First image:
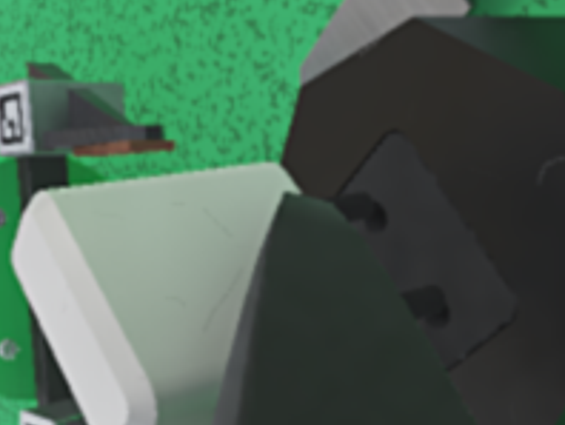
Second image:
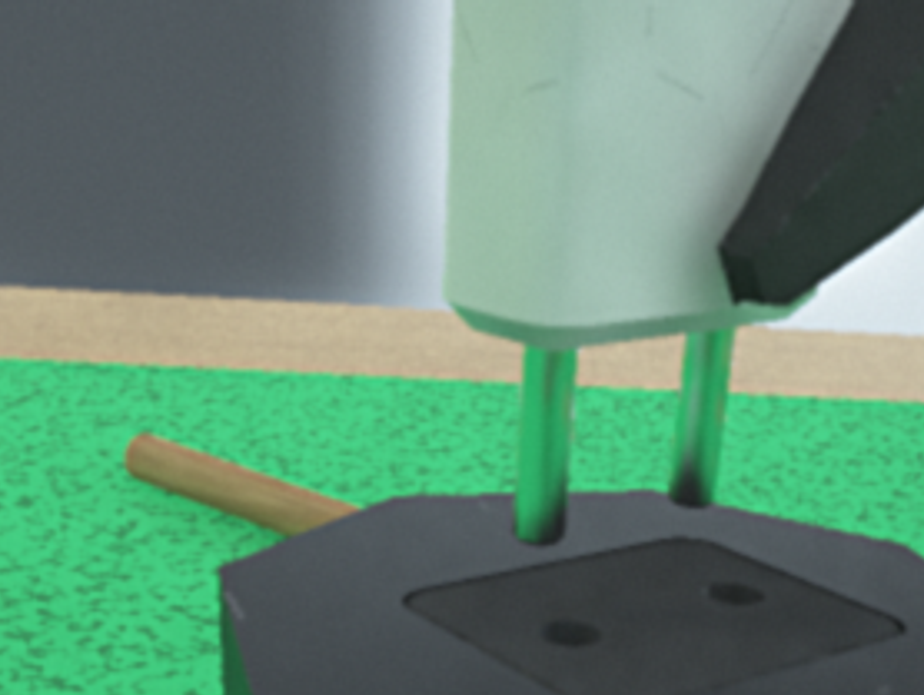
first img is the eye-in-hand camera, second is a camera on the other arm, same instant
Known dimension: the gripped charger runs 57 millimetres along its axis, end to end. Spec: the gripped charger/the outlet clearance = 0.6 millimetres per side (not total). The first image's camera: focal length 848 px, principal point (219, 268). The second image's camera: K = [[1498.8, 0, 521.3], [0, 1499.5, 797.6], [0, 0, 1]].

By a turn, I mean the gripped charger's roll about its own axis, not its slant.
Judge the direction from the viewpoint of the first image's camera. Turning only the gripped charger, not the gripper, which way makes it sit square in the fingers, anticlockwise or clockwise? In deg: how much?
Anticlockwise, 10°
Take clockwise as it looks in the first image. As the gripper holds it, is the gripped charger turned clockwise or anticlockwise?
Clockwise
